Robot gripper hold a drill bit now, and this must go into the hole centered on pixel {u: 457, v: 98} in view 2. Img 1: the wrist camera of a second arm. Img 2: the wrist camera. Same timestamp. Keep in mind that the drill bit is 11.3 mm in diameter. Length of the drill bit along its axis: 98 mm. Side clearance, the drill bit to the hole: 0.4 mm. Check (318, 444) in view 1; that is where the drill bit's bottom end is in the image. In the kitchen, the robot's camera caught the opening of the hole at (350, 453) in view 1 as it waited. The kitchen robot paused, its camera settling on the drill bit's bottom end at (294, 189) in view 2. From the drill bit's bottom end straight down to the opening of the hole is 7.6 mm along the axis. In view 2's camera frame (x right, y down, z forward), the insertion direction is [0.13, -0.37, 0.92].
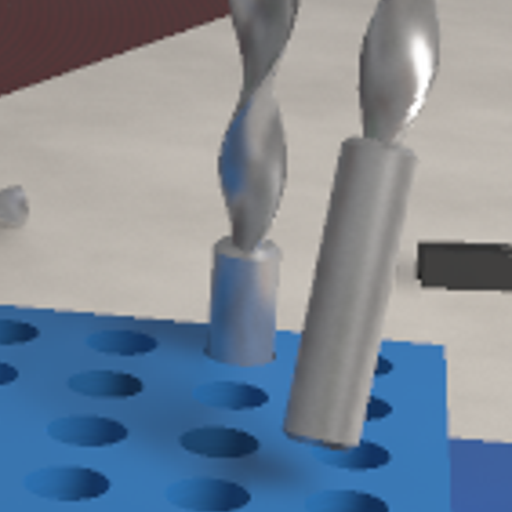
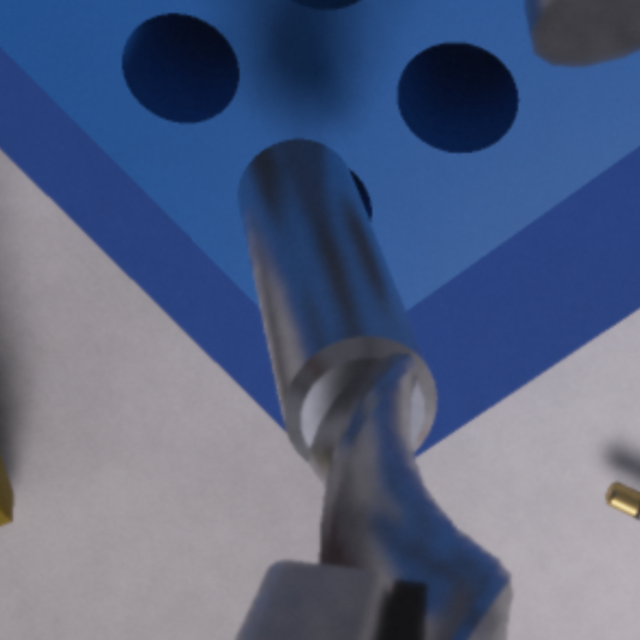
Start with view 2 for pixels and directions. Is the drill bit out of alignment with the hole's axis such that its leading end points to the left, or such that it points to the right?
Left
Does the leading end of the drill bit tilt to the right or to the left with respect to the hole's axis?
Left
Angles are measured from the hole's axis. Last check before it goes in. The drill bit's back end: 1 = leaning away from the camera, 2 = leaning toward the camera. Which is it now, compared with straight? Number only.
2
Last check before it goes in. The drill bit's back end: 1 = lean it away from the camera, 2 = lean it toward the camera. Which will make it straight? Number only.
1
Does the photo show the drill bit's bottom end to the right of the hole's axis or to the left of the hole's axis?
Left
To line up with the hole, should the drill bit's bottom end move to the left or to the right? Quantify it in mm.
Right, 12.2 mm
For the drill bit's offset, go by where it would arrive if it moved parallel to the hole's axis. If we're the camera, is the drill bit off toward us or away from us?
away from us
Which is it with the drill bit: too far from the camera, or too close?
Too far from the camera, 11.3 mm.
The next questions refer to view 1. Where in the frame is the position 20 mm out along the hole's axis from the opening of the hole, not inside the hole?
(361, 329)
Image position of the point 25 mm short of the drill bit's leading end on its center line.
(354, 273)
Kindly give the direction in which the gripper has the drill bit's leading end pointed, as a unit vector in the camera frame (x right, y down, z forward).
[-0.21, 0.98, 0.06]
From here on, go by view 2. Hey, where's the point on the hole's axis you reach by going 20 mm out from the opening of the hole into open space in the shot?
(432, 197)
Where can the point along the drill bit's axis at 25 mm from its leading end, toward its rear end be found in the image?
(328, 301)
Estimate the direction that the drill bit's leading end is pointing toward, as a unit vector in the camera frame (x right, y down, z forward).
[-0.19, -0.25, 0.95]
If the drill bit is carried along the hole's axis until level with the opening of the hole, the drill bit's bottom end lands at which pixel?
(309, 153)
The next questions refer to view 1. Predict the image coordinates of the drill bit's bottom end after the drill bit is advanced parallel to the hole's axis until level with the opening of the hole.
(314, 493)
